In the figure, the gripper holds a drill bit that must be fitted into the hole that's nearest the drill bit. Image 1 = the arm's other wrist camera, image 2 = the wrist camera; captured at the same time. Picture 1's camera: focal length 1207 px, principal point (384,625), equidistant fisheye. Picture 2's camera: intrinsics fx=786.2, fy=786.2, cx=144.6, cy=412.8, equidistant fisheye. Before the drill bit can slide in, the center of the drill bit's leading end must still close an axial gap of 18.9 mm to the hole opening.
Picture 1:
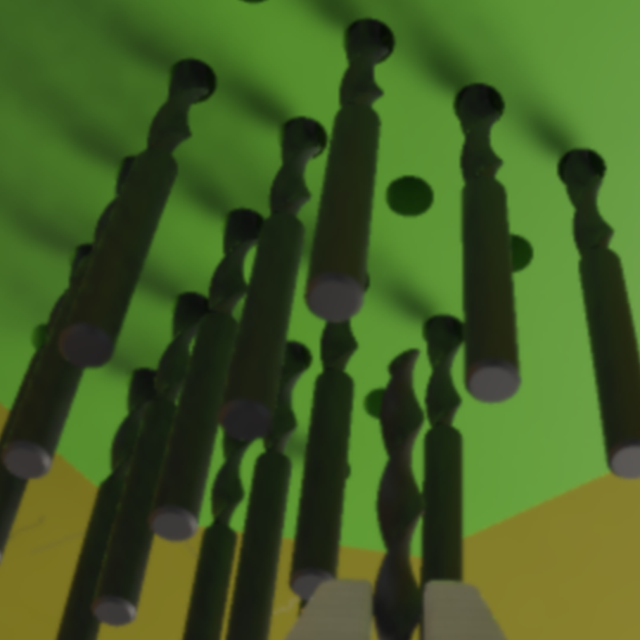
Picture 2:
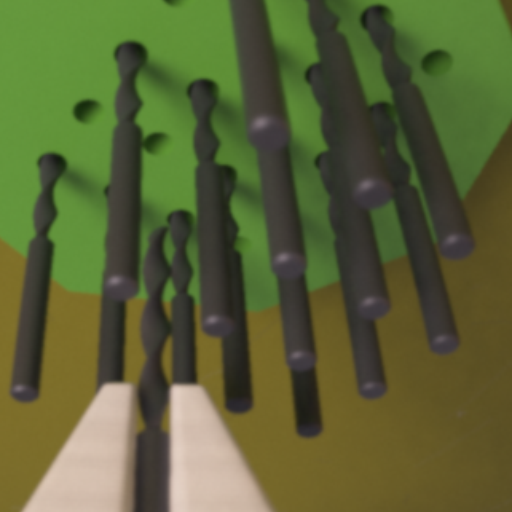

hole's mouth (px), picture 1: (409,196)
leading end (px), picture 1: (403,360)
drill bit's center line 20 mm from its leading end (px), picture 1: (398,581)
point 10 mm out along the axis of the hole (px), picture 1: (406,260)
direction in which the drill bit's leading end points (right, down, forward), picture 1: [0.03, -0.82, 0.58]
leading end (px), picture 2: (158,234)
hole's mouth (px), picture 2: (158,144)
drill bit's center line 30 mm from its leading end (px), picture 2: (152,470)
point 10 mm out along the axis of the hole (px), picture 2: (158,197)
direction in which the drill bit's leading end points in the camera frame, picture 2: [0.03, -0.82, 0.58]
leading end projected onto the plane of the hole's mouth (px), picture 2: (158,126)
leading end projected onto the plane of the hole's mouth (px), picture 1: (410,226)
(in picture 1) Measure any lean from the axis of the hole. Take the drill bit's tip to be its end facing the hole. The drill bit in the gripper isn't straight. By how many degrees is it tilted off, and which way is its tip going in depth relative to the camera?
5°, tip toward the camera
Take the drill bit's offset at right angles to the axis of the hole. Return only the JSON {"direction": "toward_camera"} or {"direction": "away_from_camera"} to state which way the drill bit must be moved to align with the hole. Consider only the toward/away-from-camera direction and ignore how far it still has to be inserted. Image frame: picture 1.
{"direction": "toward_camera"}
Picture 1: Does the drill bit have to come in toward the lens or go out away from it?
in
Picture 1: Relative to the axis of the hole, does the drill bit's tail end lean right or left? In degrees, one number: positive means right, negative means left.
1
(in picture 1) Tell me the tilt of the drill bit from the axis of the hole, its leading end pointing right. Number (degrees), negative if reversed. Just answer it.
-1
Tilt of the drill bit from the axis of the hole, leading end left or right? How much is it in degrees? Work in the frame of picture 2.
right, 1 degree
